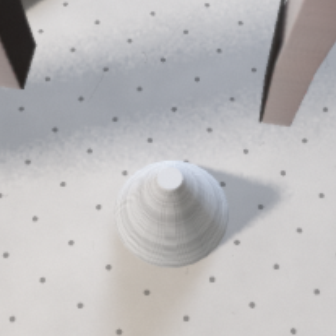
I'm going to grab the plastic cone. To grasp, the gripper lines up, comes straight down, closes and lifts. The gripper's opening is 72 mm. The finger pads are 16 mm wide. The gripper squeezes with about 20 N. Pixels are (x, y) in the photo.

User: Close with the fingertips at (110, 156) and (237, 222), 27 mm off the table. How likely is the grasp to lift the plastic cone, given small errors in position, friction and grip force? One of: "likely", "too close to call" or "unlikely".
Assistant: too close to call
